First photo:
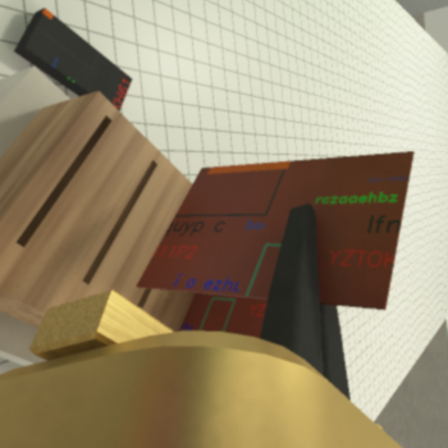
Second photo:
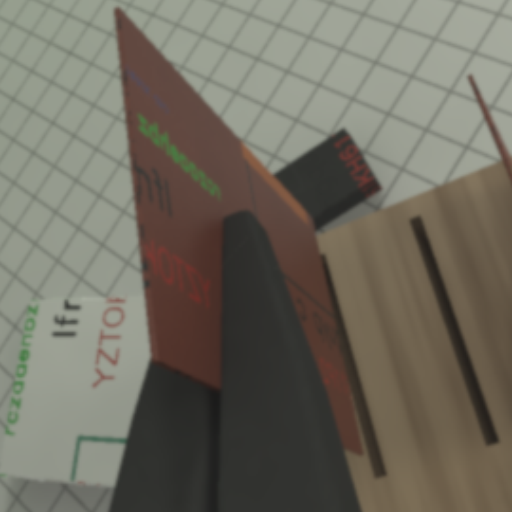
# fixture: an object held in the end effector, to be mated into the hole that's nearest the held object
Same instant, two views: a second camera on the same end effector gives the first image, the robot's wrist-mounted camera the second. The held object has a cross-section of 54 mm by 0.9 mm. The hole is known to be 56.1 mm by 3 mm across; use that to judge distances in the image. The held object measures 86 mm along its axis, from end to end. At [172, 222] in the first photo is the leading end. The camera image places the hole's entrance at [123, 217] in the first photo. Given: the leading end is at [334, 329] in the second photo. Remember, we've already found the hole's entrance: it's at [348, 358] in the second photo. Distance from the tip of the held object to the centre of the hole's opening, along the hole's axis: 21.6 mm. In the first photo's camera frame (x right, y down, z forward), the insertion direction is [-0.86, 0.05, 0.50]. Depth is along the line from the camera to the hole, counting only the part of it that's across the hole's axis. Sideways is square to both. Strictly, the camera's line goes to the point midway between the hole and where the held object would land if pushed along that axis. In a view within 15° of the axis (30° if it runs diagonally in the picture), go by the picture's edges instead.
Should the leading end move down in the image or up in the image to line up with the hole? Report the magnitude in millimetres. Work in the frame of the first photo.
Up, 3 mm
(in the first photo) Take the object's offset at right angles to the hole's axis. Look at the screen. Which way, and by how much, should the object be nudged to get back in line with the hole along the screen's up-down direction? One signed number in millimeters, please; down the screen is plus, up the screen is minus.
-3 mm
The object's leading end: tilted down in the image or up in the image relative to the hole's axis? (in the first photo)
Up
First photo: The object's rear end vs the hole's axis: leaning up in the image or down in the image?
Down
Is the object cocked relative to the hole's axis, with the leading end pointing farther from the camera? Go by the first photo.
No
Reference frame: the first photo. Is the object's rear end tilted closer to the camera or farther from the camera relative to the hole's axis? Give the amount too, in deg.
Farther, 2.9°
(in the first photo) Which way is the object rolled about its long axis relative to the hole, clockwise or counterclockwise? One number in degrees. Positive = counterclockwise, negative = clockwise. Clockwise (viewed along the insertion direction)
-2.9
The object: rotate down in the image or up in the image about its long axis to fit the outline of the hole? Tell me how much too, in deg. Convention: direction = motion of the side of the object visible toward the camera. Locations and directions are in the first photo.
Down, 2.9°
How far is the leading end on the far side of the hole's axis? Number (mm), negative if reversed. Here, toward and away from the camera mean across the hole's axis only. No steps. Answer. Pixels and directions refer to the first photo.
4
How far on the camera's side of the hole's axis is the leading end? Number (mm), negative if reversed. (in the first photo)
-4
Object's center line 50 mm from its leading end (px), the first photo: [289, 221]
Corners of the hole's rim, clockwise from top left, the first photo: [152, 159], [157, 164], [88, 284], [82, 281]
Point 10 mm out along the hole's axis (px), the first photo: [140, 216]
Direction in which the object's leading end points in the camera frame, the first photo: [-0.89, 0.02, 0.46]
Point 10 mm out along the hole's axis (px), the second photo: [333, 350]
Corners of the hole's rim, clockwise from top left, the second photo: [314, 257], [324, 252], [387, 475], [374, 479]
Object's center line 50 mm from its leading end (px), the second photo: [242, 253]
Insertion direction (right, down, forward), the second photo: [0.47, 0.35, 0.81]
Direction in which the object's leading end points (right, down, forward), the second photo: [0.41, 0.37, 0.83]
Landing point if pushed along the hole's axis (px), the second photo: [367, 350]
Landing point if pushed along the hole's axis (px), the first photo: [133, 223]
